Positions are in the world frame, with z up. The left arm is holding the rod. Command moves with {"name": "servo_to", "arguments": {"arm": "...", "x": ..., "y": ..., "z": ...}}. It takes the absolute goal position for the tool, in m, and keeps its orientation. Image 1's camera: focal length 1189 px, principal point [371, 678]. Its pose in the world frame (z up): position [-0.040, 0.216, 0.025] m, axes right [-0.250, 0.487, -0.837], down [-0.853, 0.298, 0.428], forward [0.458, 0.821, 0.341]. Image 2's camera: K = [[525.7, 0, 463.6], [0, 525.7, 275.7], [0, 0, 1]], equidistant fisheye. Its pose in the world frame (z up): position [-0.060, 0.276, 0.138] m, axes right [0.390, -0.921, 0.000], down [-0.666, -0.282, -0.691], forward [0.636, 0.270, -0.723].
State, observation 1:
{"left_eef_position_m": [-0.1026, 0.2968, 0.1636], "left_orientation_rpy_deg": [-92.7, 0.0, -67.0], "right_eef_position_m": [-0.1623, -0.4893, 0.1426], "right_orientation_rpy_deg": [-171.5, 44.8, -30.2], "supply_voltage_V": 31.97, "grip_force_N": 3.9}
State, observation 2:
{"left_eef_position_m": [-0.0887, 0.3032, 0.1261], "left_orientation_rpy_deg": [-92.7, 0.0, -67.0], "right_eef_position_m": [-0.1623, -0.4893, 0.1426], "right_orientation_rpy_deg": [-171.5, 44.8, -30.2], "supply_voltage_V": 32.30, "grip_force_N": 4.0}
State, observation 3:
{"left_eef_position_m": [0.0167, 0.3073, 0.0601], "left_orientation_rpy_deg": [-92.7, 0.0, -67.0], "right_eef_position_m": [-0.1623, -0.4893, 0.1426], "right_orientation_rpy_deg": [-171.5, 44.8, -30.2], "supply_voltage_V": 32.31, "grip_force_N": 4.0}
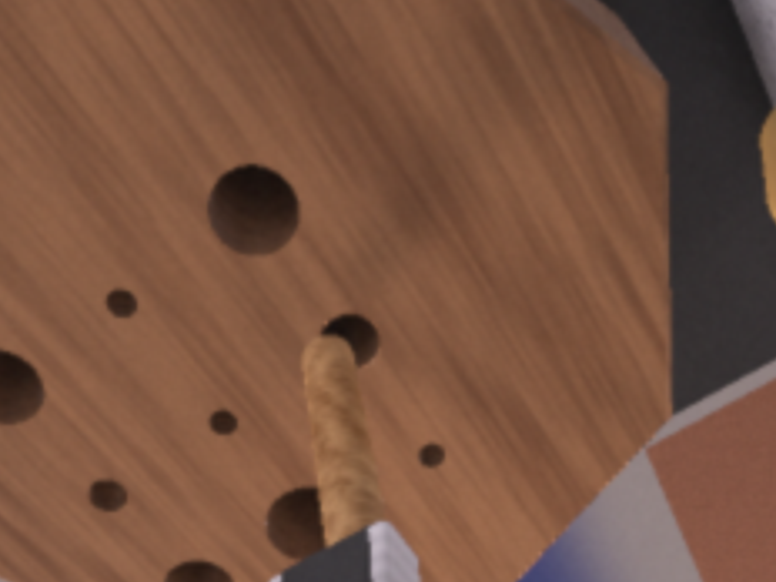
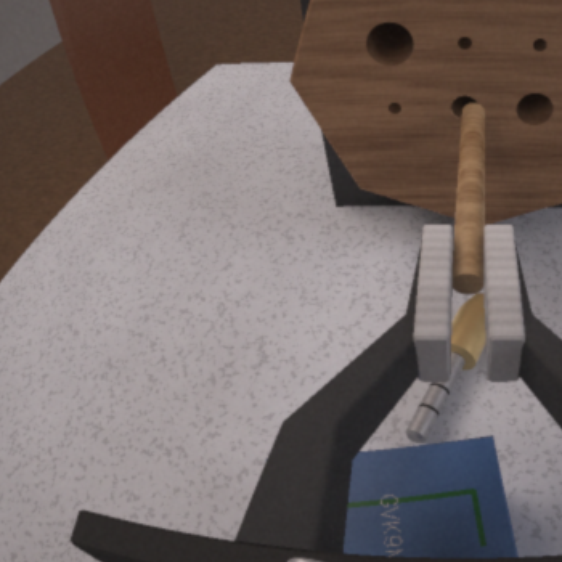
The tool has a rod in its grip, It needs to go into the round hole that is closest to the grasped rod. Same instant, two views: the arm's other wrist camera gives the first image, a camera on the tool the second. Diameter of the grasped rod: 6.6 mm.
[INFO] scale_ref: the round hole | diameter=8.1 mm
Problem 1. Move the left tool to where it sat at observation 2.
{"name": "servo_to", "arguments": {"arm": "left", "x": -0.0887, "y": 0.3032, "z": 0.1261}}
